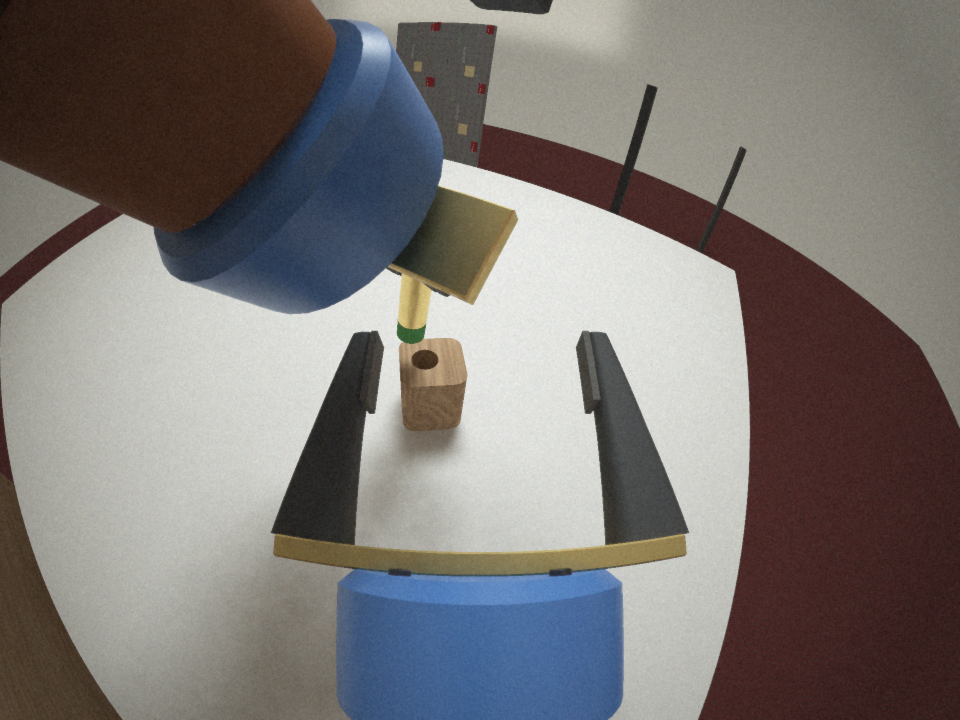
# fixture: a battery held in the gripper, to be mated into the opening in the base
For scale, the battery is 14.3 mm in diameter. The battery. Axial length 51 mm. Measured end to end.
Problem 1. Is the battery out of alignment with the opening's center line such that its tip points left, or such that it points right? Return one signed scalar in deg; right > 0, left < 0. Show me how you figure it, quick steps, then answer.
Tip at (410, 333)
30 mm back along its center line: (416, 288)
If it were straight, that would be at (410, 285)
The difference has a component of 5.7 px right
At about 2.21 px/mm, that's 5.7 / 2.21 = 2.6 mm
Its tail end leans asin(2.6 / 30) = 5° that way, so its tip points left
=> -5

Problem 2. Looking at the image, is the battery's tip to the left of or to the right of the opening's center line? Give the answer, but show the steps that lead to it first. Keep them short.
Tip at (410, 333), opening at (424, 359)
Gap along the axis ≈ 19.1 mm
Pushed straight in, it lands at (410, 359)
Its miss has a component of 14.1 px left
Scale that way ≈ 1.84 px/mm
Offset = 14.1 / 1.84 = 7.7 mm
=> left

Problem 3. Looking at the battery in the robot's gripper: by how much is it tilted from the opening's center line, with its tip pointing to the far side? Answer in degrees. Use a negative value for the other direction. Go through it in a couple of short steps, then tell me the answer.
If it were straight, the battery would be seen about 47° from end-on
It's seen about 44° from end-on
Its tail end leans 47 - 44 = 3° to the near side, so its tip points to the far side
=> 3

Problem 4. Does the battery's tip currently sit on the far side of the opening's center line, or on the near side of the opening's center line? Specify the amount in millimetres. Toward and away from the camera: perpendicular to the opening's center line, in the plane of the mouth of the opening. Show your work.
Tip at (410, 333), opening at (424, 359)
Gap along the axis ≈ 19.1 mm
Pushed straight in, it lands at (410, 359)
Its miss has a component of 0.3 px to the near side
Scale that way ≈ 1.35 px/mm
Offset = 0.3 / 1.35 = 0.2 mm
=> near side, 0.2 mm

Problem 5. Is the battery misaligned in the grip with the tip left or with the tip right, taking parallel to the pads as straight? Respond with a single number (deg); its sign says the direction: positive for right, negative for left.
-6
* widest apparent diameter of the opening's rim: 27 px
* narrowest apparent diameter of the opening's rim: 20 px
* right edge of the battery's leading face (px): (424, 334)
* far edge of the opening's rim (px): (424, 349)
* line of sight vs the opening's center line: 43 deg
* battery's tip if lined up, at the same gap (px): (425, 333)
